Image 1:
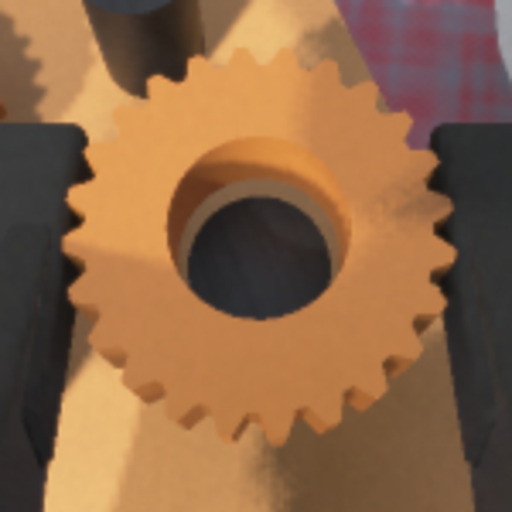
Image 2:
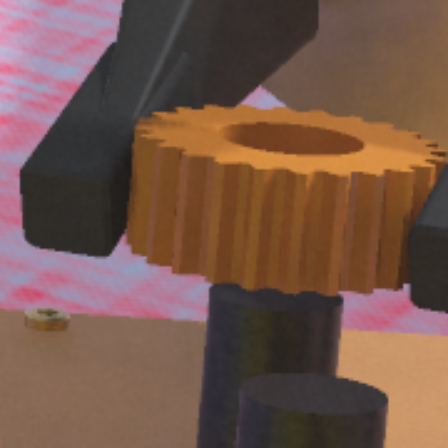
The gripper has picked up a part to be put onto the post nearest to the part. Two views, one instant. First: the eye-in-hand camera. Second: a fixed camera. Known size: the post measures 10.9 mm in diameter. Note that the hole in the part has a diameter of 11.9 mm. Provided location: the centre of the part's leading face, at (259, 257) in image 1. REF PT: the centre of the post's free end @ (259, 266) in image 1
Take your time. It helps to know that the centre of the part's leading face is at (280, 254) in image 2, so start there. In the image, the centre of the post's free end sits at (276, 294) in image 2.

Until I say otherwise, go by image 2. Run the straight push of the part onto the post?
Yes. It's lined up and straight, so guide it straight on.
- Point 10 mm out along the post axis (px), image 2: (287, 173)
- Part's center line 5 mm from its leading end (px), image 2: (286, 194)
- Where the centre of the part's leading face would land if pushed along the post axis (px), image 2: (276, 294)
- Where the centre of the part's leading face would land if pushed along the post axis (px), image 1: (259, 266)
